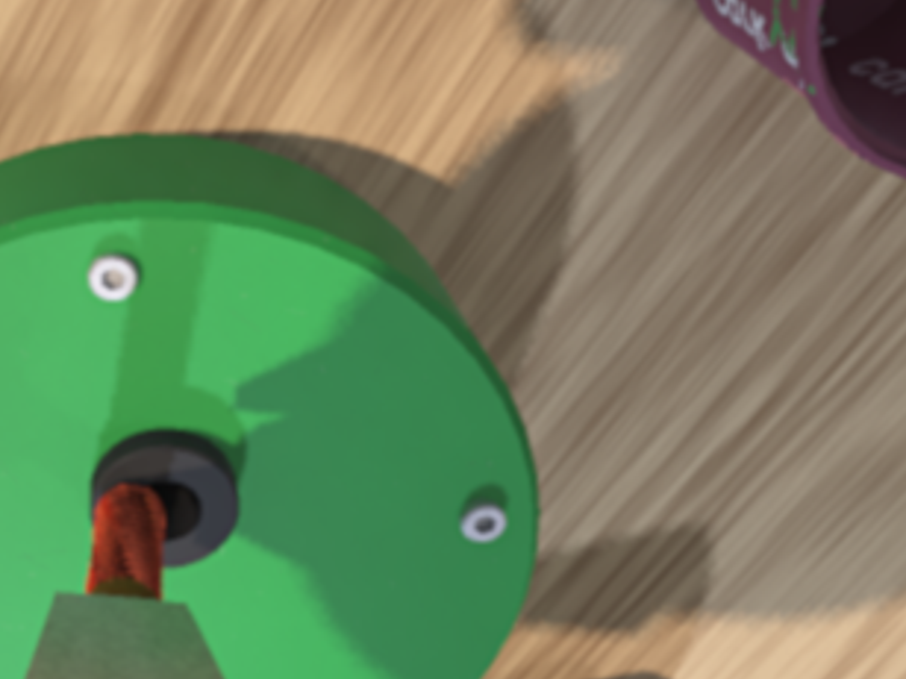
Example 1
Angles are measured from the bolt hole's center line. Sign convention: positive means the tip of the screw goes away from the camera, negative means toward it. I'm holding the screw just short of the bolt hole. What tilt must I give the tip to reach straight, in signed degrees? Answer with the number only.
-7

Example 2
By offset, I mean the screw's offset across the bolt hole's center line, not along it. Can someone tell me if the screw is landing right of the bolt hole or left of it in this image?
It's landing left of it.

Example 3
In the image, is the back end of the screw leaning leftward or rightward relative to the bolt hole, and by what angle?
Leftward, 3°

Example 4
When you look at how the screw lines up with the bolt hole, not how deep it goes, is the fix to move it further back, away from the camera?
Yes
